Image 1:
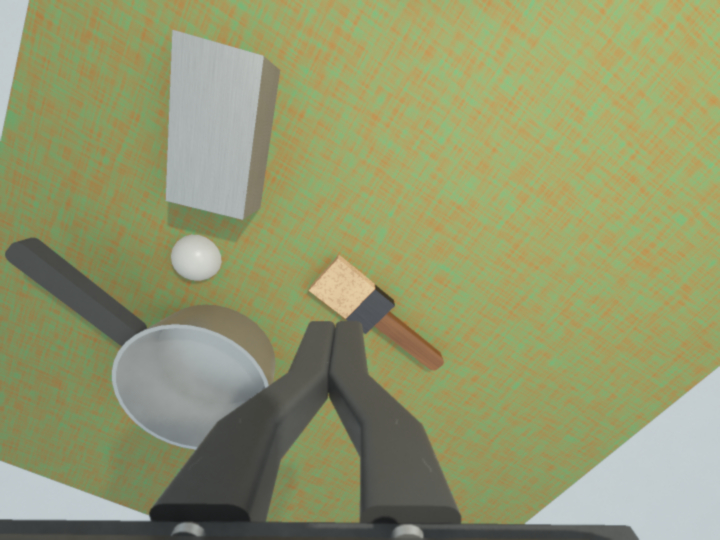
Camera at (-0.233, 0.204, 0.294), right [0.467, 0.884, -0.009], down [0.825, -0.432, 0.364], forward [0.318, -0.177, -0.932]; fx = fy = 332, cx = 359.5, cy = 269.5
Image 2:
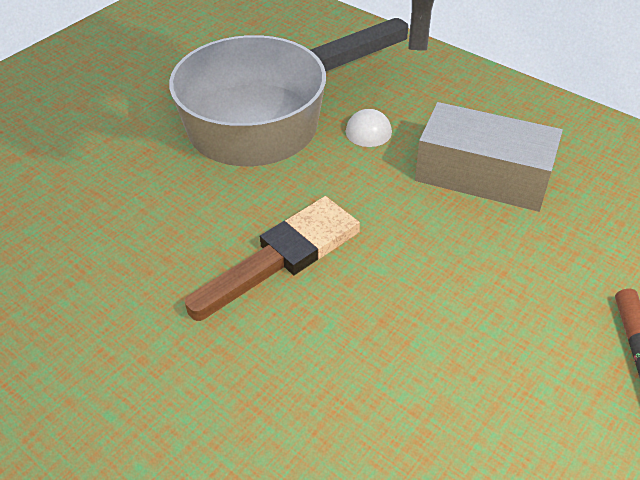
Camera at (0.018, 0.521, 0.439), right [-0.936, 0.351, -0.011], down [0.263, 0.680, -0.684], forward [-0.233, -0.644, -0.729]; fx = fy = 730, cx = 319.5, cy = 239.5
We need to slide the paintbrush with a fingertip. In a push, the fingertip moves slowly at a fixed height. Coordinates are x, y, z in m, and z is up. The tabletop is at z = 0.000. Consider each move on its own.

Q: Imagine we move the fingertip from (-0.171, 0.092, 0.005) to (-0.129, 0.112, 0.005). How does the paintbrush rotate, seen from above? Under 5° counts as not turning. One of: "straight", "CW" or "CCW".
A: straight

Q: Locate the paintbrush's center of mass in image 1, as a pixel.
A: (375, 313)

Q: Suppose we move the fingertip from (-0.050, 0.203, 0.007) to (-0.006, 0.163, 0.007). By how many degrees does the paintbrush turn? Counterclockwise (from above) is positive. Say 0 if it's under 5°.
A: -14

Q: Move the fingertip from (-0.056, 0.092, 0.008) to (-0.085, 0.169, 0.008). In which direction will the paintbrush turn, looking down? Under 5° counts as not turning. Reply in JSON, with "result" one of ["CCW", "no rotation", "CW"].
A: {"result": "CCW"}

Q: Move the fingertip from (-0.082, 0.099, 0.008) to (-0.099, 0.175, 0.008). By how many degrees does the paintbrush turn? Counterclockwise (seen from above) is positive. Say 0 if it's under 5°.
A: -25

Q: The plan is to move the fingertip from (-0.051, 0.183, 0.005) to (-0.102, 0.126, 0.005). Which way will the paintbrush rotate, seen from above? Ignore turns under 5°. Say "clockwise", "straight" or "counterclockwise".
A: straight

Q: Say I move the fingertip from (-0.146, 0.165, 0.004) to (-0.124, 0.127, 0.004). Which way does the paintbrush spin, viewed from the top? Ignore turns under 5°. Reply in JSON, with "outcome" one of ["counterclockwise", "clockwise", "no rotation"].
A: {"outcome": "counterclockwise"}

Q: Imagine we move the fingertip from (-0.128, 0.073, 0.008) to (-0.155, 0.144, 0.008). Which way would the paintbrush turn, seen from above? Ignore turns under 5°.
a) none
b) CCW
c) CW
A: c

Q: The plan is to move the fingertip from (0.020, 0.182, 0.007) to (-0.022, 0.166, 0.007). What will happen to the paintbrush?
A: It slides along with almost no turn.

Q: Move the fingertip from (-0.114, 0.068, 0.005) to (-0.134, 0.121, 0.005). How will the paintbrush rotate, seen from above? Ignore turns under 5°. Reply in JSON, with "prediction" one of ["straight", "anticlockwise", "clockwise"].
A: {"prediction": "clockwise"}

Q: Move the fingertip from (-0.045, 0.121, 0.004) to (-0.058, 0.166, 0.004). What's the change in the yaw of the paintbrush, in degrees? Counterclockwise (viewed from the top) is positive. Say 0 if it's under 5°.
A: 23

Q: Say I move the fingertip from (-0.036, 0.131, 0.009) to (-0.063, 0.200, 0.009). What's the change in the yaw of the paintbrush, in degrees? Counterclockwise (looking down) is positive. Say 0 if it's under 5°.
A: 40
